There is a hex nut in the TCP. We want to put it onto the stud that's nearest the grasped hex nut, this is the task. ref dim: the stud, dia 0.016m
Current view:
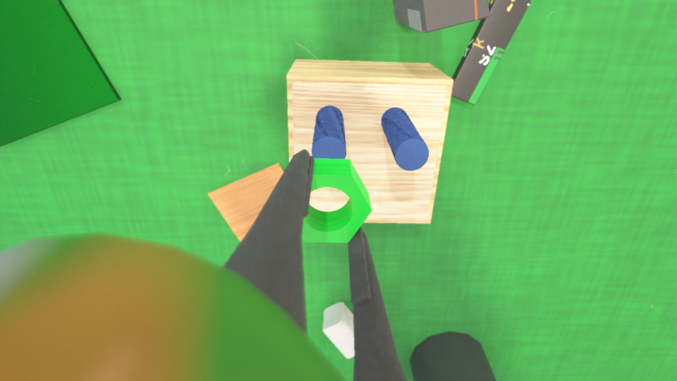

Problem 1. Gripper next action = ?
It's lined up and straight, so slide it straight on.
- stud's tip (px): [328, 153]
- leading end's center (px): [327, 191]
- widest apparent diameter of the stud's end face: 32 px
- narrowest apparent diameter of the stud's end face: 30 px
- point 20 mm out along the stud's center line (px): [328, 171]
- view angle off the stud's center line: 21°
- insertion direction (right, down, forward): [-0.02, -0.45, 0.89]
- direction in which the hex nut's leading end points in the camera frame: [-0.02, -0.46, 0.89]
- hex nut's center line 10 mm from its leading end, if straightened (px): [327, 204]
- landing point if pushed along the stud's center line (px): [328, 153]
